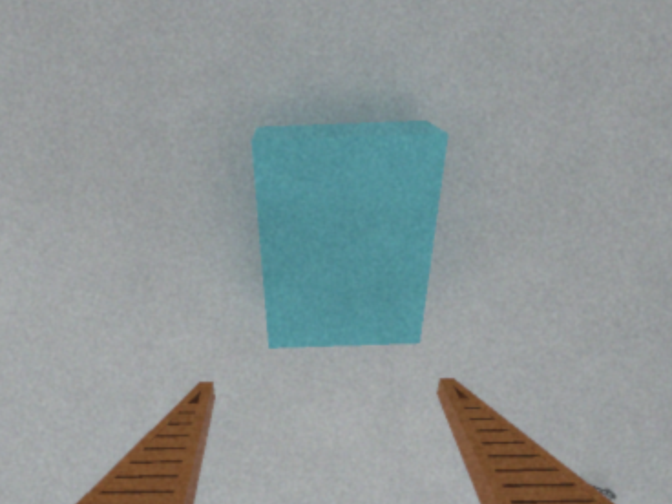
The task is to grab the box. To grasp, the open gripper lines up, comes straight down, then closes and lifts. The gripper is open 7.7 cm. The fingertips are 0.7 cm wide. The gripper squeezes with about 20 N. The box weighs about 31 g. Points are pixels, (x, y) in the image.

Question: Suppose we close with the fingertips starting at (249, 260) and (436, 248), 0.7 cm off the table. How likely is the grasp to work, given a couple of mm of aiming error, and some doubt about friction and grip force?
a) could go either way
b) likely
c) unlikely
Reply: b
